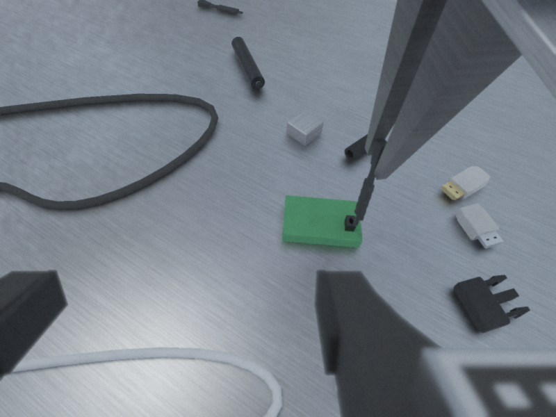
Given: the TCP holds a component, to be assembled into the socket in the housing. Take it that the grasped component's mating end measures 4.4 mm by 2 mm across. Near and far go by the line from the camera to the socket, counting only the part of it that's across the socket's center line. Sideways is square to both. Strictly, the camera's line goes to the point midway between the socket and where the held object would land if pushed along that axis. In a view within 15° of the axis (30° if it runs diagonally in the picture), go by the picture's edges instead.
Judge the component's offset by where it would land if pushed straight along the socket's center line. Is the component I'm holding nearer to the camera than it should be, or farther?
It's nearer than it should be.

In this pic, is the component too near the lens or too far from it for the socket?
Too near

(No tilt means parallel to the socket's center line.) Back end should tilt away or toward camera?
toward

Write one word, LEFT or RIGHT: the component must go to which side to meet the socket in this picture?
LEFT
